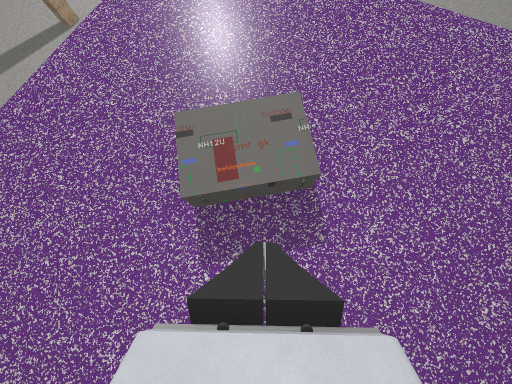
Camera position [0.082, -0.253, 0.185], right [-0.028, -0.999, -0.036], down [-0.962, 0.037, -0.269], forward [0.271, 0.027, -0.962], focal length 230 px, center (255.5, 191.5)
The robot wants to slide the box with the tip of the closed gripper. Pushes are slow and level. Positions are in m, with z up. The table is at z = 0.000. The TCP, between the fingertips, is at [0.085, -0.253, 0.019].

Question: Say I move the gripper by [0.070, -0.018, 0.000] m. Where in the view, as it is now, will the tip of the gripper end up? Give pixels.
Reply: [284, 157]

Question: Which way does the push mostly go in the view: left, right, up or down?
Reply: up

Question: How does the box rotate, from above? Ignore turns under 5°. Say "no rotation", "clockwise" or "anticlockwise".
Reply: anticlockwise

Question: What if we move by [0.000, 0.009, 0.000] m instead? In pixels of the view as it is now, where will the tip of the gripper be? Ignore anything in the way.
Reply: [251, 252]

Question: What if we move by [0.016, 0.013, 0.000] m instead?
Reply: [245, 229]

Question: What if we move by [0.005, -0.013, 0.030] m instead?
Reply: [287, 241]
